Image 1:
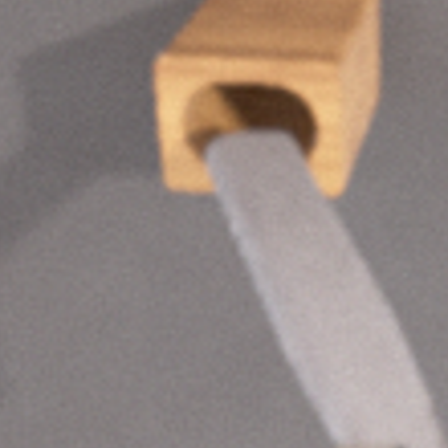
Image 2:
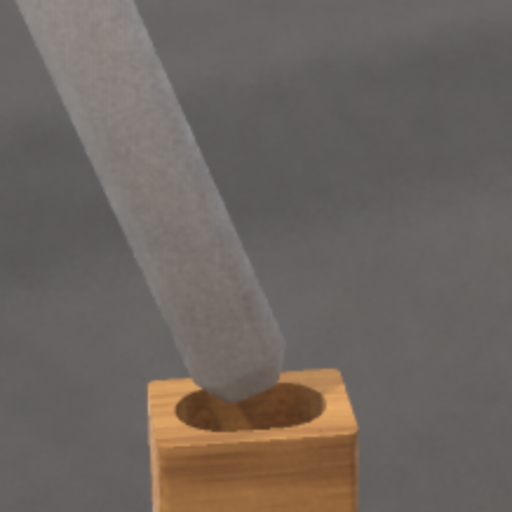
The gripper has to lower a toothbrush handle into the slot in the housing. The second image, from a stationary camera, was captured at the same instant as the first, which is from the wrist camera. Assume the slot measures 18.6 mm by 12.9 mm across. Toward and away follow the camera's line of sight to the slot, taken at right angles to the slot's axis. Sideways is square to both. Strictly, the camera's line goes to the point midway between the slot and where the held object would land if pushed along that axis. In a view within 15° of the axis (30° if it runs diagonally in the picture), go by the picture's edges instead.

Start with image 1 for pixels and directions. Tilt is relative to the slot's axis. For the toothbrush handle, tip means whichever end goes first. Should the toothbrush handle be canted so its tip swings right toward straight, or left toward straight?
Right
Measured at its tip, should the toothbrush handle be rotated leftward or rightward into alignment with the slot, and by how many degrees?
Rightward, 18°
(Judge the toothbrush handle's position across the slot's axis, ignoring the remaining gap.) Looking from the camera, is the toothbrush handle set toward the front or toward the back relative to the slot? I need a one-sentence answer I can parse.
It is set toward the back.
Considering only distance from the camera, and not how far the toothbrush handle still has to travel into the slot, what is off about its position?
It is too far from the camera
